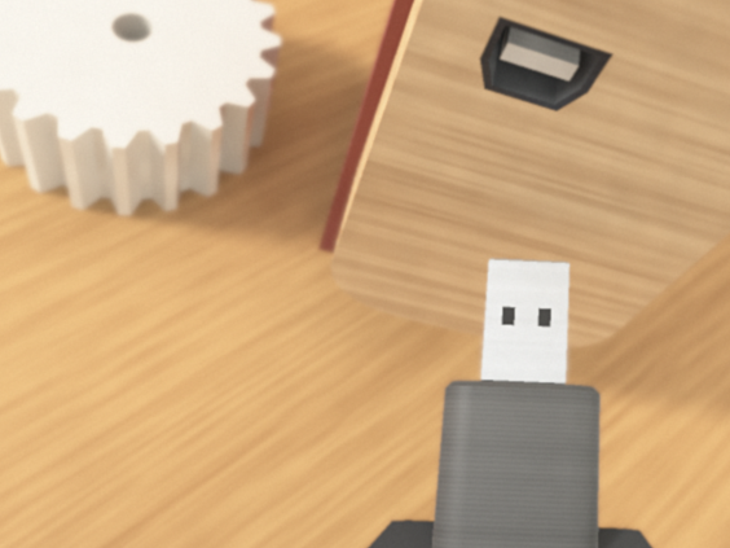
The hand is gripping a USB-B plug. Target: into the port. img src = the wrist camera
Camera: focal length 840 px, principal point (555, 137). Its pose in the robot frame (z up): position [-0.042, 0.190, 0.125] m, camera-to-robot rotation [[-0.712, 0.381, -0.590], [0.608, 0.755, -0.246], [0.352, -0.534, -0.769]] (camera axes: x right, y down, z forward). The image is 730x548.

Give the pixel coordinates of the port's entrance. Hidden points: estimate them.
(538, 69)
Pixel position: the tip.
(528, 267)
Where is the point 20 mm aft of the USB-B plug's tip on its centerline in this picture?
(518, 474)
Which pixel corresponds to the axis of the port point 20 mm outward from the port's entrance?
(508, 280)
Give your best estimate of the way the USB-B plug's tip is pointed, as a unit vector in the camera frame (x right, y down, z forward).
[0.04, -0.93, 0.37]
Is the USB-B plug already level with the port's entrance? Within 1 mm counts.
no
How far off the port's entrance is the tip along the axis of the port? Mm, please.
6.2 mm
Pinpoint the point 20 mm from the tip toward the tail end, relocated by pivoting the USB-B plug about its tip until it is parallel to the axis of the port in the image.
(504, 465)
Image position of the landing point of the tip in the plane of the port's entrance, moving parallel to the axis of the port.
(535, 216)
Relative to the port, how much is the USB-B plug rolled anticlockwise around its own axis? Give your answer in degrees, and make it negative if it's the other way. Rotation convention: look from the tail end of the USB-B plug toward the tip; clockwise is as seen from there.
+17.4
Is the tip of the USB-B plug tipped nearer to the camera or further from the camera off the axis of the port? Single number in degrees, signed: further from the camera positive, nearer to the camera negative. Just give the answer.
-14.7
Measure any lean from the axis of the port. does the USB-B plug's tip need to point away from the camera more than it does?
yes
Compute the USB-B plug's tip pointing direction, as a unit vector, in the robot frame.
[-0.60, -0.77, 0.22]
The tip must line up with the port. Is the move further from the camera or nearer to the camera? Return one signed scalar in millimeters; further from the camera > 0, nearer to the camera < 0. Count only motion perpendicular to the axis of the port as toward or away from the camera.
-24.0
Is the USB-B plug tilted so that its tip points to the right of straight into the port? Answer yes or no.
no
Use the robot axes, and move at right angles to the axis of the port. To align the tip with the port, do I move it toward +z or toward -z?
+z
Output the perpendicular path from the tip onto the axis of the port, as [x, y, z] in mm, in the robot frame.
[5.4, -5.7, 22.8]
